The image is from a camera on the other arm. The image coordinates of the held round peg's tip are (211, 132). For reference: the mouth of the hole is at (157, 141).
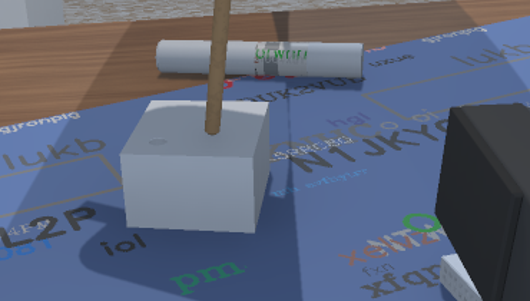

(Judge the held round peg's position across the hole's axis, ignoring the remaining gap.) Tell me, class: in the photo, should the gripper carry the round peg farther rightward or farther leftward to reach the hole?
It should carry it farther leftward.

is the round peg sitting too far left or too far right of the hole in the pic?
too far right

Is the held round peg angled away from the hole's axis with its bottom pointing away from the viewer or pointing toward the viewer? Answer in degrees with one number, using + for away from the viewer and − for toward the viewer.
4

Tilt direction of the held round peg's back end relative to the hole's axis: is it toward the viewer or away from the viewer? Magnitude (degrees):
Toward, 4°

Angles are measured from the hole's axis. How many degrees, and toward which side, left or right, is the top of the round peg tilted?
6 degrees, right

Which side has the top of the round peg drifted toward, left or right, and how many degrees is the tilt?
Right, 6°

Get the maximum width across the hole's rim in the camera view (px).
17 px

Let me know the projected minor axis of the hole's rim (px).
7 px

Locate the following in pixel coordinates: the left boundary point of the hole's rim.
(149, 142)

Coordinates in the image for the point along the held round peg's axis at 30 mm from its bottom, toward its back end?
(220, 33)

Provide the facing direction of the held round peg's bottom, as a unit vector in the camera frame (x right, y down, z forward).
[-0.03, 0.85, 0.52]

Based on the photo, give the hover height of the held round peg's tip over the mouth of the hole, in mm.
1.5 mm

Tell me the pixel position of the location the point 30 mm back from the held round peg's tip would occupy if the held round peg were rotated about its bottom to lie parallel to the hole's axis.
(206, 30)

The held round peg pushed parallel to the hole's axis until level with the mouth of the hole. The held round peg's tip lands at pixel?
(212, 137)
